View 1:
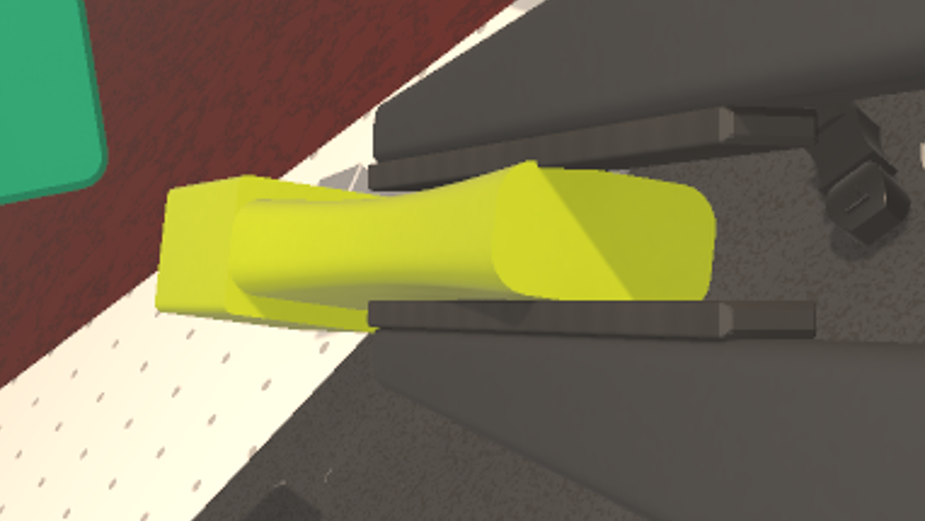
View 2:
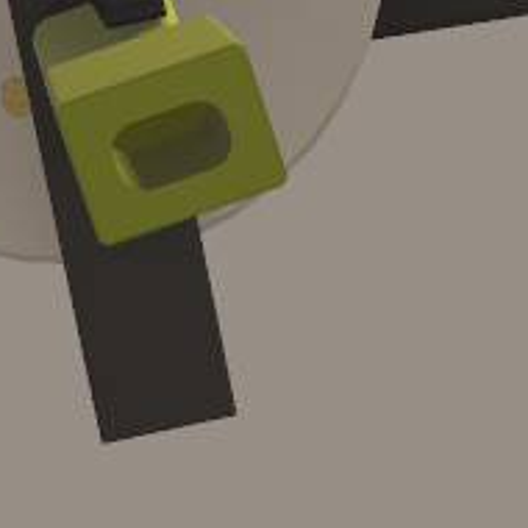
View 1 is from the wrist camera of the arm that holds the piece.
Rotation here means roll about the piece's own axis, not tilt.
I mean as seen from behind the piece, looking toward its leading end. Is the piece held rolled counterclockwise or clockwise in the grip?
clockwise

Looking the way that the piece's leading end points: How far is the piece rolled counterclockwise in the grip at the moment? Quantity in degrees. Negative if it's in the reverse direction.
-7

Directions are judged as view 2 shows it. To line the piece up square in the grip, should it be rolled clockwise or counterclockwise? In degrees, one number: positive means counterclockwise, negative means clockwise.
-7

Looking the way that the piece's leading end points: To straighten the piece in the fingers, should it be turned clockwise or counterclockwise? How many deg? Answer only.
7° counterclockwise
